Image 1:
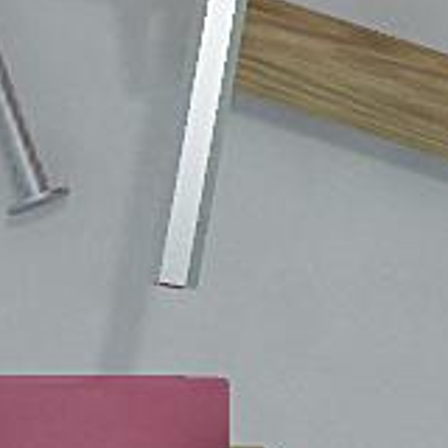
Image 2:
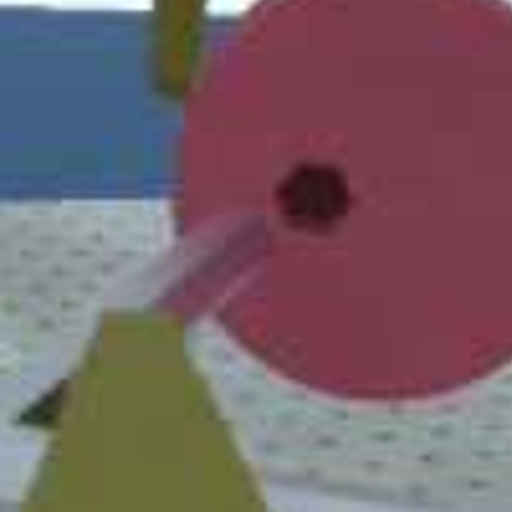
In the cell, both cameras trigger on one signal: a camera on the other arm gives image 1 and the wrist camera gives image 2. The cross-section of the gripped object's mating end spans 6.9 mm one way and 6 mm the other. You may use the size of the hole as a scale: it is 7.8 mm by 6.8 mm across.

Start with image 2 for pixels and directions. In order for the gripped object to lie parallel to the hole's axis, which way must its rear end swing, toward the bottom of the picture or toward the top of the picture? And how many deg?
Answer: 2° down
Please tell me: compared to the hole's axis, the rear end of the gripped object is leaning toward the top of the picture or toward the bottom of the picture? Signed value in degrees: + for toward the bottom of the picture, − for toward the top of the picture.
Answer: -2
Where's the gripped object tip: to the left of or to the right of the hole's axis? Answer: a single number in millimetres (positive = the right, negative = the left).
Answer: -7.1
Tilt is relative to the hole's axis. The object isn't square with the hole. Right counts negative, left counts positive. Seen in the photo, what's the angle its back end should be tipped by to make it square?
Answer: -10°
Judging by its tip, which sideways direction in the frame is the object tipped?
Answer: Right
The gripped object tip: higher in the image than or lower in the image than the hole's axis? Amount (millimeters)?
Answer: 1.5 mm lower
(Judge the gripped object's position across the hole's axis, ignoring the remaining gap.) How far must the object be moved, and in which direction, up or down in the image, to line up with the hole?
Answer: 1.5 mm up
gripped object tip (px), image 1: (170, 287)
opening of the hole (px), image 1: (117, 378)
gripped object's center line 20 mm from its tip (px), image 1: (197, 139)
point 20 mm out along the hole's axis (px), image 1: (119, 222)
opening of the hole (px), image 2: (314, 200)
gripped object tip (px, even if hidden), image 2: (238, 240)
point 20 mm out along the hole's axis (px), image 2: (314, 243)
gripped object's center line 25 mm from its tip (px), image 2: (179, 291)
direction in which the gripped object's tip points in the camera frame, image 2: [0.15, 0.04, 0.99]
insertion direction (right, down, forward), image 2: [-0.01, 0.00, 1.00]
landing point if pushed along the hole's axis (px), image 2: (241, 215)
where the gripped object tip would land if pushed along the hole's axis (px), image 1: (170, 377)
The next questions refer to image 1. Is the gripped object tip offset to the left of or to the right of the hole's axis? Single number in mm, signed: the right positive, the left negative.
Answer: 6.8
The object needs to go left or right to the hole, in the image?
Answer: Left
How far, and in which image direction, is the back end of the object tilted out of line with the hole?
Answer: 10° to the right
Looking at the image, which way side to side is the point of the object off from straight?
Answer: Left
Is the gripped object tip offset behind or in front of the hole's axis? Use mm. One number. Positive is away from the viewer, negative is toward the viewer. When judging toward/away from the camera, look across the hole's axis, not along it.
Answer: 2.4
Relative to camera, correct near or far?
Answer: Near
